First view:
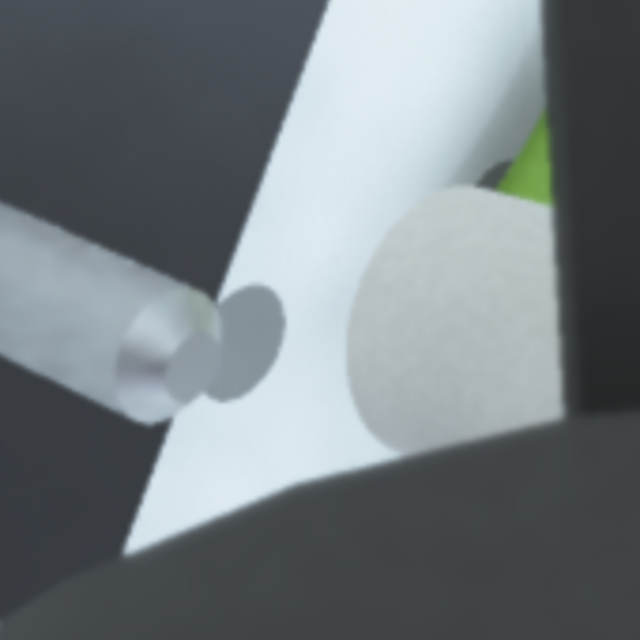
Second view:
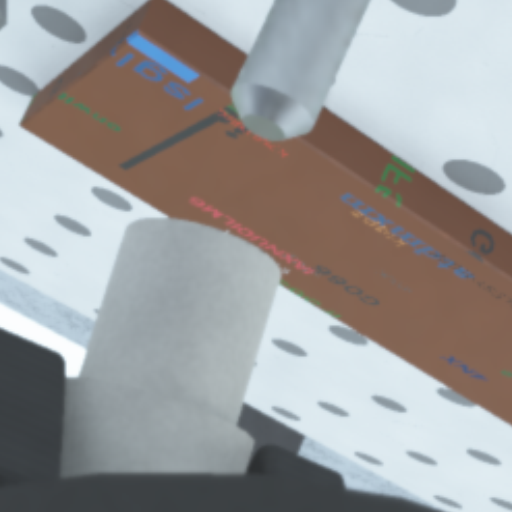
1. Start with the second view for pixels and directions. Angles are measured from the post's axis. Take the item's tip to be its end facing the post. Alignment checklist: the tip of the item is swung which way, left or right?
left
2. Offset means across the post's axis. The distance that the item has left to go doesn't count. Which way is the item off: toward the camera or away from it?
Away from the camera, 10.6 mm.
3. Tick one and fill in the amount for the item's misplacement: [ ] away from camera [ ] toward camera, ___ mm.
Away from camera, 10.6 mm
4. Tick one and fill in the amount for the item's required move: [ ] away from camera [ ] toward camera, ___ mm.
Toward camera, 10.6 mm
